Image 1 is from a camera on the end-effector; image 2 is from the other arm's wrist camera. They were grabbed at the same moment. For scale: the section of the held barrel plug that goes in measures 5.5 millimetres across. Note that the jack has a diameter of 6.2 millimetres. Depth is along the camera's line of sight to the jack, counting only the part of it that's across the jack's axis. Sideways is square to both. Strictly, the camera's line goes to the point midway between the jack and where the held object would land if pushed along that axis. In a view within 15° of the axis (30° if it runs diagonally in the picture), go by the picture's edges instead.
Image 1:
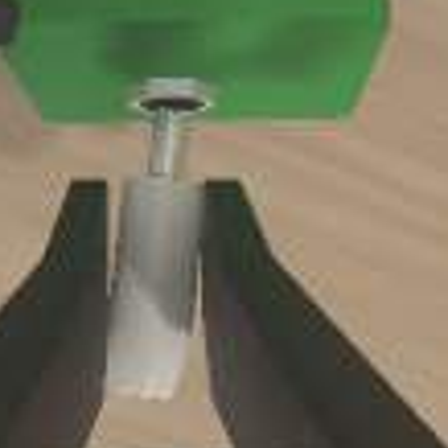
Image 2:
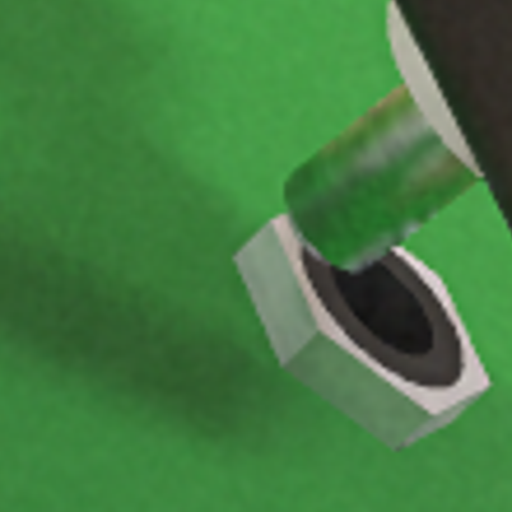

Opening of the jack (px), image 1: (172, 105)
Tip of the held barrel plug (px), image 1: (173, 110)
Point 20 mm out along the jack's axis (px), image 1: (172, 235)
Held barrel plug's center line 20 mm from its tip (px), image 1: (158, 245)
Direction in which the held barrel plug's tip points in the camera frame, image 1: [0.11, -0.97, 0.20]
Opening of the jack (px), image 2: (381, 303)
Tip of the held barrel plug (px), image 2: (316, 230)
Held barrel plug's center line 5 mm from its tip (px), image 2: (394, 169)
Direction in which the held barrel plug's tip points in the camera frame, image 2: [-0.67, 0.55, 0.50]
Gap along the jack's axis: 0.24 cm
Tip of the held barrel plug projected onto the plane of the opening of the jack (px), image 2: (281, 264)
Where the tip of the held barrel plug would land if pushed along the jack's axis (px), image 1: (172, 94)

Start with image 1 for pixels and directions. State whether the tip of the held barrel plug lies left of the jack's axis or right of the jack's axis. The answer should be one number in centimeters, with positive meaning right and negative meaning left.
0.01

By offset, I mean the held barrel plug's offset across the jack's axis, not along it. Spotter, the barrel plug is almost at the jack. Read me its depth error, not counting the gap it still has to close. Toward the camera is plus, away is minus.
+6.5 mm

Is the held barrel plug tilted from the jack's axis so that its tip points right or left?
Right

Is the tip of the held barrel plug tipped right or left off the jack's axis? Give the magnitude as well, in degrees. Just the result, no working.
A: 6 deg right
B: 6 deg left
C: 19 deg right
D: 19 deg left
A
